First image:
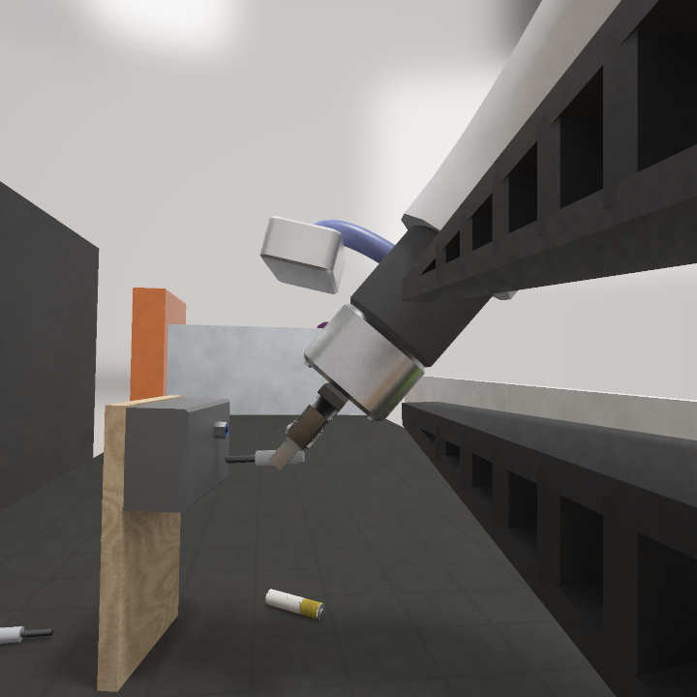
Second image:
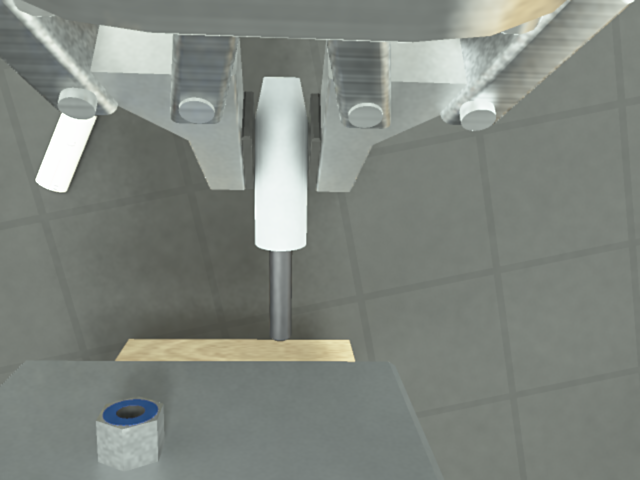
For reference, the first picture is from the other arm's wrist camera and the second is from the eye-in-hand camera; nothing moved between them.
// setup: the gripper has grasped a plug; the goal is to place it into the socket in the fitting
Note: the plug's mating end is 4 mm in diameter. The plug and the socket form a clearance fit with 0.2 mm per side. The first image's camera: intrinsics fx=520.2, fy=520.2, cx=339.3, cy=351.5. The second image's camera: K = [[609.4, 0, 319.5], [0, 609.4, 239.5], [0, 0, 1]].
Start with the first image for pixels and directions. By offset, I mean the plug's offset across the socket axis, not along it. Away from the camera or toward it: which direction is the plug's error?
Toward the camera.
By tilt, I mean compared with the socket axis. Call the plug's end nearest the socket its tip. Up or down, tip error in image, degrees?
Down 4°
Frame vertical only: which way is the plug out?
Toward the bottom
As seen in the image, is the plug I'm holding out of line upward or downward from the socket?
downward
